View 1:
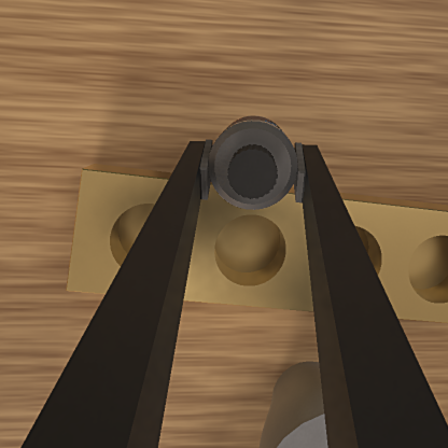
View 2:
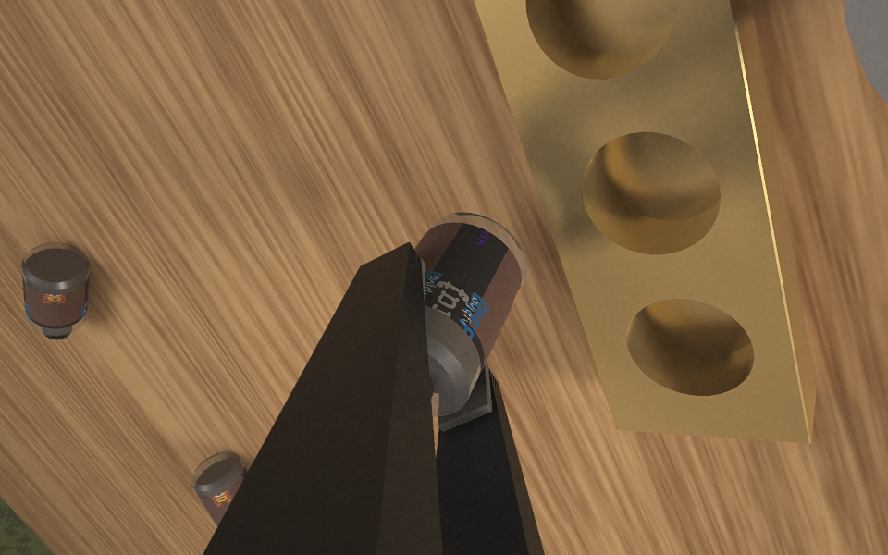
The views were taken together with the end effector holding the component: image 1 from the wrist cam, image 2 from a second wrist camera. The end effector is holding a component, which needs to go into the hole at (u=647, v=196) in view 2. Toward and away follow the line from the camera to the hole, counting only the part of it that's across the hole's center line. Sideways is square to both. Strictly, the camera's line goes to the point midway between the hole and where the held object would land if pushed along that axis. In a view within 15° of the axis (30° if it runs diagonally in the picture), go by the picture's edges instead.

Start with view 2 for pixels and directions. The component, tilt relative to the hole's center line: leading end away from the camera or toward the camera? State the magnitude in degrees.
toward, 1°
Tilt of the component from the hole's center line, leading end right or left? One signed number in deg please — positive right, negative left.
-6
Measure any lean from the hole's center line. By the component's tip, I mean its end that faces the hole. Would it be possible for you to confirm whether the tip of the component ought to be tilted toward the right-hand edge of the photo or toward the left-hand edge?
It ought to be tilted toward the right-hand edge.
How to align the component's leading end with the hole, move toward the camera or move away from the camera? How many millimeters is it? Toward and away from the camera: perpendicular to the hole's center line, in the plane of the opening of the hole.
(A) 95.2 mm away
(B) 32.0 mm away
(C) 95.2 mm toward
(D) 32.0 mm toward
D
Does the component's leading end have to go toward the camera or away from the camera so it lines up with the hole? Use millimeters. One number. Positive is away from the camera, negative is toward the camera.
-32.0
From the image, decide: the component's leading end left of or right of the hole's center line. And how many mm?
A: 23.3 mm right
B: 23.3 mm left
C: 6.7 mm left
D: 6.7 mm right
B
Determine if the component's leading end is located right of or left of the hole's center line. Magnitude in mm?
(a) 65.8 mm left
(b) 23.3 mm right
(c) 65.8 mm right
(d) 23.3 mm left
d
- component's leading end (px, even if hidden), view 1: (253, 149)
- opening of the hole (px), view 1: (250, 250)
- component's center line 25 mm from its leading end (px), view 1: (253, 158)
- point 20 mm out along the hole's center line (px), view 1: (255, 267)
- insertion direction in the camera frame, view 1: [-0.11, -0.02, 0.99]
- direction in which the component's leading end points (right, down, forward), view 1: [-0.01, -0.06, 1.00]
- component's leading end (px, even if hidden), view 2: (477, 253)
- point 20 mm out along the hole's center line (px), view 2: (621, 245)
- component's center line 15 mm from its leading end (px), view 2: (453, 293)
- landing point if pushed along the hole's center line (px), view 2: (491, 236)
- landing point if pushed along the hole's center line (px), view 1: (251, 148)
